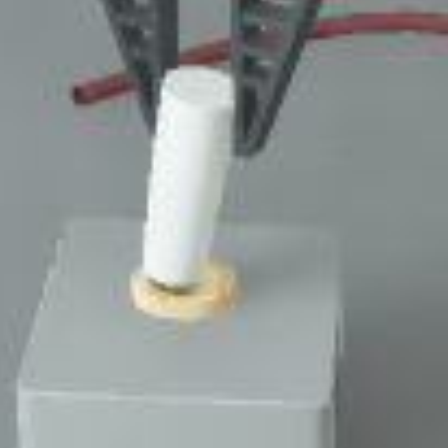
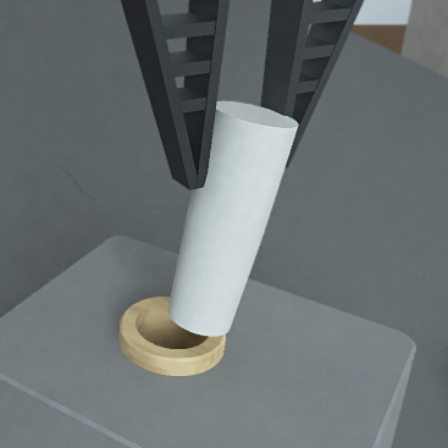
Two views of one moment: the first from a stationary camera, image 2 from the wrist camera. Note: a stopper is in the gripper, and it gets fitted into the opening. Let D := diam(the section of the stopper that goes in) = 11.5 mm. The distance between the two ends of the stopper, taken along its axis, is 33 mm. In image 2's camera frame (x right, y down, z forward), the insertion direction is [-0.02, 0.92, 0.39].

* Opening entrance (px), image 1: [184, 277]
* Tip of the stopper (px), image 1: [173, 267]
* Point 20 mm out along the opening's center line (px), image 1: [182, 166]
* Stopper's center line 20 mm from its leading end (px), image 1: [190, 161]
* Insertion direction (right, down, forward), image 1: [-0.06, 0.83, 0.55]
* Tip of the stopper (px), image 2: [199, 317]
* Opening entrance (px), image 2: [172, 325]
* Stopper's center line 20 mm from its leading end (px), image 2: [231, 199]
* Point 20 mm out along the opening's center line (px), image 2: [182, 216]
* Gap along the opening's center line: 4 mm
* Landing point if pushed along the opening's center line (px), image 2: [196, 340]
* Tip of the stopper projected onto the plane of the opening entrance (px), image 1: [173, 291]

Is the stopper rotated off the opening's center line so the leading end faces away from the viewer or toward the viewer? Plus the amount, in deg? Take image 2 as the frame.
6° toward

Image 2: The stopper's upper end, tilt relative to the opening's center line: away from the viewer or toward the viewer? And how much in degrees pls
6° away

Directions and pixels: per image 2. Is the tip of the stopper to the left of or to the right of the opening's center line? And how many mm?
4 mm right

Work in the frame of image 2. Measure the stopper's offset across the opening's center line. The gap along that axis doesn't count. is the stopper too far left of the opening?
no

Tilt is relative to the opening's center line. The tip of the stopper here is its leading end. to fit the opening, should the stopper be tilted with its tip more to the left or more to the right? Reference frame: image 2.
right

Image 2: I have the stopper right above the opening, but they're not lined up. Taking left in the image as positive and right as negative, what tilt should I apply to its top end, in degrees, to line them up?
9°

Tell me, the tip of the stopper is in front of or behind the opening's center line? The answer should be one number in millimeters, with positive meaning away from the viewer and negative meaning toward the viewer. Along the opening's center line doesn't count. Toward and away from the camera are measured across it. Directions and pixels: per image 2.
-3

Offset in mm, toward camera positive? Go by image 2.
3 mm

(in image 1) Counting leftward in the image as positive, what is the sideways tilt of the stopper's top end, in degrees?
-9°

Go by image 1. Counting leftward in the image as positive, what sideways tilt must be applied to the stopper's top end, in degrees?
9°
